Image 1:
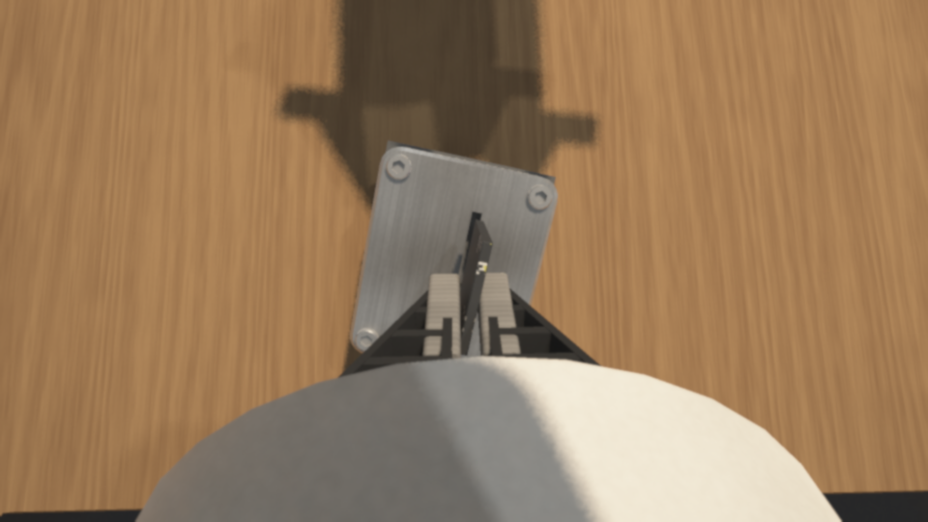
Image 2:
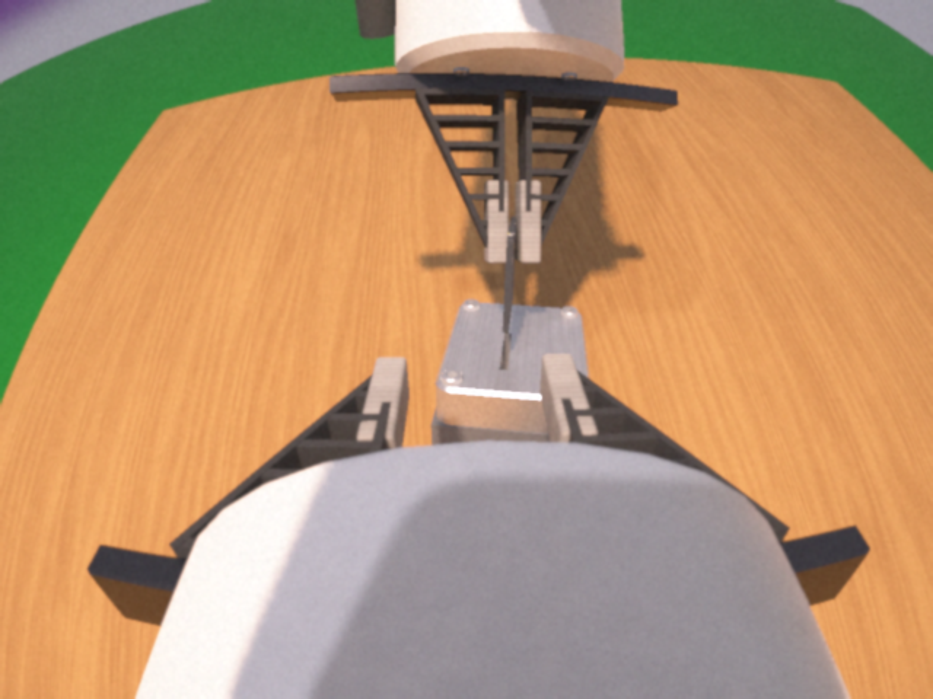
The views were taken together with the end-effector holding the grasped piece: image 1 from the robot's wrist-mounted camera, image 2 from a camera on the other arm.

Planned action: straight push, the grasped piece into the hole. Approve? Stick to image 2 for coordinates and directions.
Yes. It's lined up and straight, so guide it straight in.

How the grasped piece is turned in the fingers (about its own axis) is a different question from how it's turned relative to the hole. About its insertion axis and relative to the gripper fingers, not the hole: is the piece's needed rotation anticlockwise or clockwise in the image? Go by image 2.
anticlockwise
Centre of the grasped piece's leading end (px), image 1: (469, 264)
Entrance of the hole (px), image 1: (468, 254)
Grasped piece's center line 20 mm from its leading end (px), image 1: (472, 284)
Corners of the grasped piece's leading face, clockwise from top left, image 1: (475, 219), (483, 221), (464, 308), (456, 307)
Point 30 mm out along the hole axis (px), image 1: (471, 279)
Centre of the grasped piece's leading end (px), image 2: (507, 315)
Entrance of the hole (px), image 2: (506, 350)
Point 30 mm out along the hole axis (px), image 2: (510, 273)
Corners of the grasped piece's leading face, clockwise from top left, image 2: (507, 300), (512, 300), (508, 333), (502, 333)
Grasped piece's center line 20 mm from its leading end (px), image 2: (510, 261)
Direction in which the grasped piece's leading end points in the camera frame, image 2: [-0.01, 0.86, 0.52]
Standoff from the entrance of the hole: 14.1 mm
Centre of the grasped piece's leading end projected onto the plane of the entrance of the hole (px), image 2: (505, 350)
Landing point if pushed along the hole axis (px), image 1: (468, 254)
